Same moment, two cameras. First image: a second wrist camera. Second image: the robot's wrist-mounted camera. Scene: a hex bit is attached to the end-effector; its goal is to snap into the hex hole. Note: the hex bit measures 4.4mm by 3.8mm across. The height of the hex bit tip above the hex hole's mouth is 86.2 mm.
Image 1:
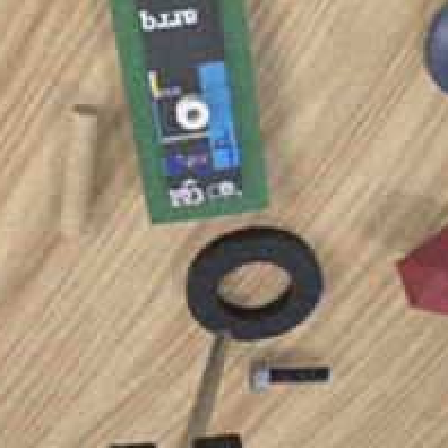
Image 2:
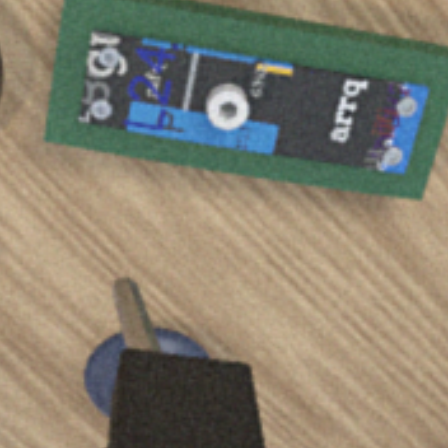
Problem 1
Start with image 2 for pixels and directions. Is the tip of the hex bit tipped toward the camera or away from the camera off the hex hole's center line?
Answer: Away

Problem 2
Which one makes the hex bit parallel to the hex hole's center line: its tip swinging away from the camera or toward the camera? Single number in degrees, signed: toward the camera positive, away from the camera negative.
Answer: 9

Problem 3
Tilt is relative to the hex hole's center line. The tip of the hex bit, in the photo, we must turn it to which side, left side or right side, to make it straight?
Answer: right

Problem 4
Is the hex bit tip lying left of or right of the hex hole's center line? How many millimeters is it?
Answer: Left, 20.9 mm

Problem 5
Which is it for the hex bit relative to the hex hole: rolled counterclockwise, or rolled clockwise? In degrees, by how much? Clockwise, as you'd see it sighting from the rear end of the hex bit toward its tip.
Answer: Hard to tell from this view: probably between 4° clockwise and 33° counterclockwise. I'd look again from closer, or from another side.

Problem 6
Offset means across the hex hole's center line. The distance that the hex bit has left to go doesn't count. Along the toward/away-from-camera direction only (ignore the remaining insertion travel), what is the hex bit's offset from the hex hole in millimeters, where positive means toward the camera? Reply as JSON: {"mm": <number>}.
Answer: {"mm": 3.6}

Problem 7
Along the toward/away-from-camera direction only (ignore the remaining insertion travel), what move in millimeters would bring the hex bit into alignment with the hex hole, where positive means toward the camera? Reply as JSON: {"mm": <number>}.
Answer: {"mm": -3.6}
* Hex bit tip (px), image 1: (222, 335)
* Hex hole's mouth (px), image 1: (193, 115)
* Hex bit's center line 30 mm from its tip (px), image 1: (201, 411)
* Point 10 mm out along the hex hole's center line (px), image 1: (194, 128)
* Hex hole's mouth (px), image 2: (228, 111)
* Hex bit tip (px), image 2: (124, 287)
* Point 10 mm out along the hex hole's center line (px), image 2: (230, 126)
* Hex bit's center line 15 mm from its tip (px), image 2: (137, 329)
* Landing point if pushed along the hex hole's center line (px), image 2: (146, 99)
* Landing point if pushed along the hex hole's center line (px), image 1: (203, 170)

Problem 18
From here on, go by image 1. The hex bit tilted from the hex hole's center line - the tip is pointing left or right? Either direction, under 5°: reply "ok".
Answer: Right

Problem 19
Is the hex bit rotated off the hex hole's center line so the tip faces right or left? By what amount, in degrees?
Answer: Right, 11°

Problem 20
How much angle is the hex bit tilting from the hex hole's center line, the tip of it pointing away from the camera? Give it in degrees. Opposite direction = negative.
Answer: 9

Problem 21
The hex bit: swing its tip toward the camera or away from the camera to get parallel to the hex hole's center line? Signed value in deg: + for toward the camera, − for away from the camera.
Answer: 9
